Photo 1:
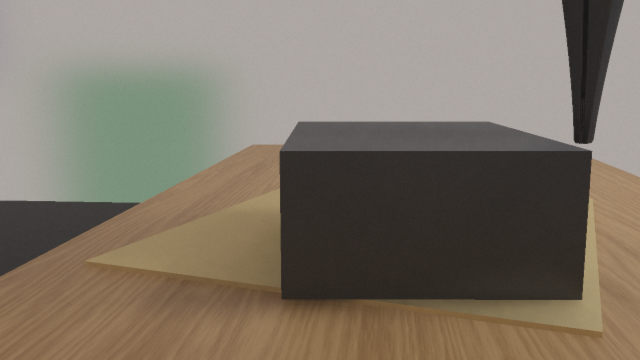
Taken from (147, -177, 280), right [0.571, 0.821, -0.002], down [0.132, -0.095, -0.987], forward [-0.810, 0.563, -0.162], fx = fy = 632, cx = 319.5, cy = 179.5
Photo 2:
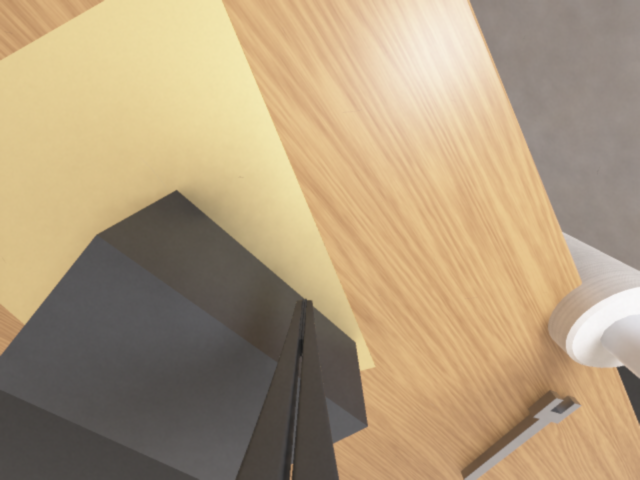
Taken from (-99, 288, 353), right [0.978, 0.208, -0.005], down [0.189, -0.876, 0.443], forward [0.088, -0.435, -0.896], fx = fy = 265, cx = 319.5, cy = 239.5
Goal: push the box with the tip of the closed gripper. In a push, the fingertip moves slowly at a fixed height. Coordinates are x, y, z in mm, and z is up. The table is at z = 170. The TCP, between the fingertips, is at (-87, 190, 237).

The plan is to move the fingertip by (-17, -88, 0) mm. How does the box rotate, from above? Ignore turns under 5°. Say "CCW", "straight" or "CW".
CW

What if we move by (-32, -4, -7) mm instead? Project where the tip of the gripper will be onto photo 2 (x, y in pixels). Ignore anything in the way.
(250, 294)
